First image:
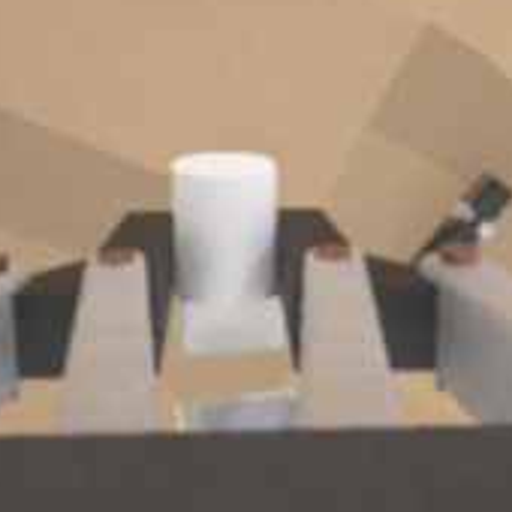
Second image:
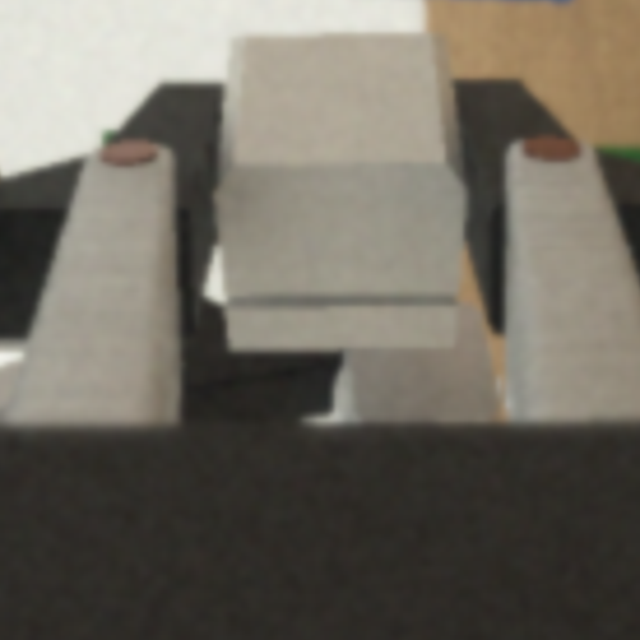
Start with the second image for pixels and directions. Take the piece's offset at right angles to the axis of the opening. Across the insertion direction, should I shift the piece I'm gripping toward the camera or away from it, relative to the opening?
I should shift it away from the camera.
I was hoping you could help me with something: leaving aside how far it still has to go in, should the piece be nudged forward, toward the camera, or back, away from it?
back
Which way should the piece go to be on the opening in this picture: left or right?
left
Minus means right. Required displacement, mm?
8.8 mm
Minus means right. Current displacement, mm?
-8.8 mm
